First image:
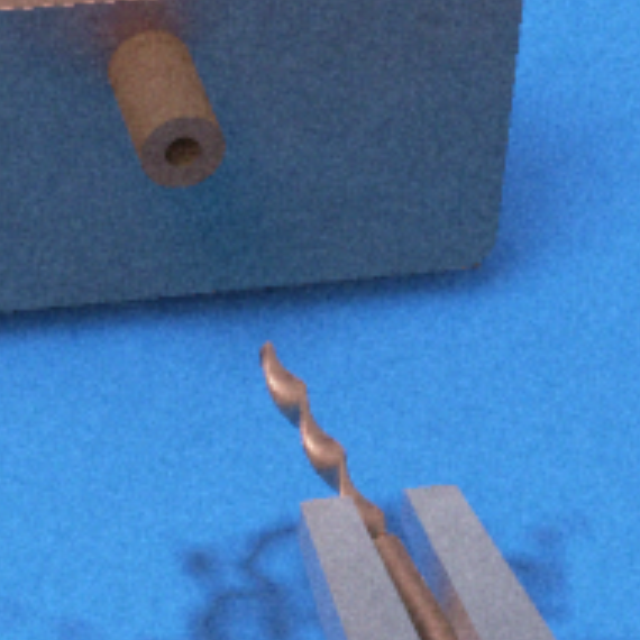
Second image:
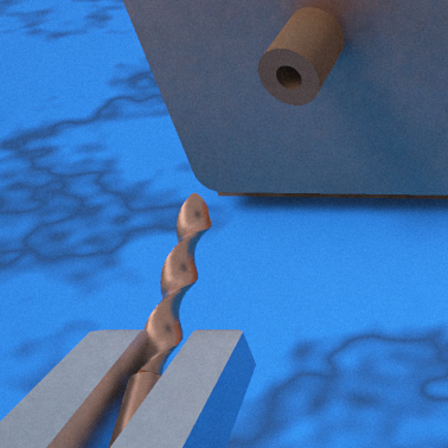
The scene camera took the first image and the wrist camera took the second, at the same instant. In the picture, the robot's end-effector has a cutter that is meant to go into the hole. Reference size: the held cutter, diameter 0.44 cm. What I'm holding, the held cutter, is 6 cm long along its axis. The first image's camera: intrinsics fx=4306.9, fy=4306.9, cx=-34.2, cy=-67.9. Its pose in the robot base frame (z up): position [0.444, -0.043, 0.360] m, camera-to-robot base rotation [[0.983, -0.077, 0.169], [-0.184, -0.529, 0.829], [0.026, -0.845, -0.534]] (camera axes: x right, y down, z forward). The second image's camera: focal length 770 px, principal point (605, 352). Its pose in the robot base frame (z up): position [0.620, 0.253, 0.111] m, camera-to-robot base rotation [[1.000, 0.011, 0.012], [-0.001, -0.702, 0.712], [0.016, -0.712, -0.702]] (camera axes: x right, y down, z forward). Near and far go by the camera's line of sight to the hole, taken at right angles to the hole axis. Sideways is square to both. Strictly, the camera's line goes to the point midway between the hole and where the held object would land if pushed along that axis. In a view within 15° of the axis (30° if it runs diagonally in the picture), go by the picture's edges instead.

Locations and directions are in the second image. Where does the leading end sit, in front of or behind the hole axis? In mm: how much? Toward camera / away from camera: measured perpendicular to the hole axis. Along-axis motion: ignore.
In front, 1 mm
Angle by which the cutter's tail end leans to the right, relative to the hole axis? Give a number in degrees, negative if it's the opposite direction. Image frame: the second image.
10
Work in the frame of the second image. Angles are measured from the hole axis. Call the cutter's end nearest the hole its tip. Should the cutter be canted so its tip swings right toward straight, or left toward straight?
Right
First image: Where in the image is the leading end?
(266, 355)
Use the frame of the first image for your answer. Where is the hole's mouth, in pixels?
(182, 152)
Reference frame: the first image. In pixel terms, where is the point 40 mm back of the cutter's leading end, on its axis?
(406, 587)
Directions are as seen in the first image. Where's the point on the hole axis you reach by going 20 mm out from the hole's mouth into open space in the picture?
(219, 244)
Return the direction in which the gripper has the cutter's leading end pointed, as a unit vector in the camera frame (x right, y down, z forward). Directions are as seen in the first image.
[-0.34, -0.58, 0.74]
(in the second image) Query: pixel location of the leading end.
(199, 204)
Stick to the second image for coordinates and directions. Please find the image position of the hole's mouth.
(288, 77)
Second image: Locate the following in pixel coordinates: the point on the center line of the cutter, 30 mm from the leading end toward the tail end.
(156, 361)
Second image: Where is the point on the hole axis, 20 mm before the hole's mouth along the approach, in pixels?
(254, 130)
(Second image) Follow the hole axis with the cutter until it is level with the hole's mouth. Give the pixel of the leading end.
(287, 72)
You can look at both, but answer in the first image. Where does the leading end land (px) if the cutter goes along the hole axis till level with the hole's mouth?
(183, 145)
